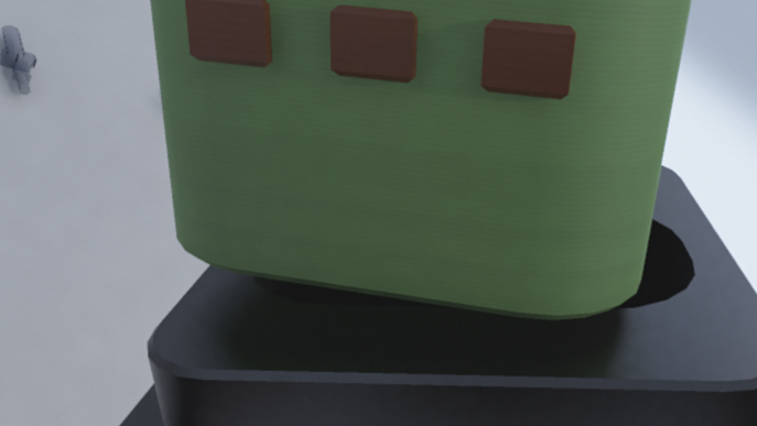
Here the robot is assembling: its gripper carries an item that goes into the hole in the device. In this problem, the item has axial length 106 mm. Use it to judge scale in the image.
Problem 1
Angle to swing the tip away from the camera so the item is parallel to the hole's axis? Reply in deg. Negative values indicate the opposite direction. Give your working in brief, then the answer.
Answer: If it were straight, the item would be seen about 65° from end-on
It's seen about 66° from end-on
Its back end leans 66 - 65 = 1° further from the camera, so its tip points nearer to the camera
Final answer: +1
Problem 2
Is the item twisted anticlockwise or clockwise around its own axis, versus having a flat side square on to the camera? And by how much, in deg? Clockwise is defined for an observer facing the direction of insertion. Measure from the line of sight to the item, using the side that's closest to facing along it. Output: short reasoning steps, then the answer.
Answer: Across its tip, its midline runs from (214,216) to (628,276)
Square to the camera, that would run from (192,237) to (621,252)
So it's rolled about 15° clockwise
Final answer: clockwise, 15°
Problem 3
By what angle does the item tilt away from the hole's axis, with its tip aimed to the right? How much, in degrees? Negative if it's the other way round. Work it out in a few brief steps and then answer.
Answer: Tip at (412,245)
10 mm back along its center line: (416,123)
If it were straight, that would be at (406,123)
The difference has a component of 9.7 px to the right
At about 13.39 px/mm, that's 9.7 / 13.39 = 0.7 mm
Its back end leans asin(0.7 / 10) = 4° that way, so its tip points to the left
Final answer: -4
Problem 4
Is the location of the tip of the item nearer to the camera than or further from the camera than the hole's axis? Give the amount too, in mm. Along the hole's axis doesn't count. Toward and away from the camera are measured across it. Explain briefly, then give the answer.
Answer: Tip at (412,245), hole at (472,247)
Gap along the axis ≈ 2.5 mm
Pushed straight in, it lands at (413,273)
Its miss has a component of 24.1 px nearer to the camera
Scale that way ≈ 5.09 px/mm
Offset = 24.1 / 5.09 = 4.7 mm
Final answer: nearer, 4.7 mm
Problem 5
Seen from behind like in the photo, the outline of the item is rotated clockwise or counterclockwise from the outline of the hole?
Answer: clockwise
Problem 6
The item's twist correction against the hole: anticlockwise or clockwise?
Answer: The twist correction is anticlockwise.
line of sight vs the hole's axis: 65°
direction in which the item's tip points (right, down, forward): [-0.07, 0.91, 0.41]
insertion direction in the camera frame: [0.00, 0.90, 0.43]
